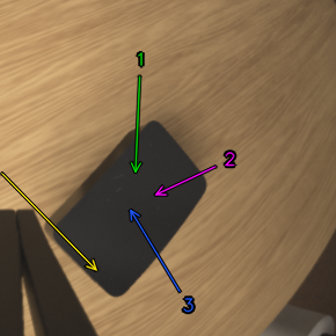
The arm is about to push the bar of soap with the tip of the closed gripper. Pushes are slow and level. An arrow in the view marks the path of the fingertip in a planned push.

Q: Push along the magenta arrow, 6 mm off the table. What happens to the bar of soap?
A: It slides along with almost no turn.
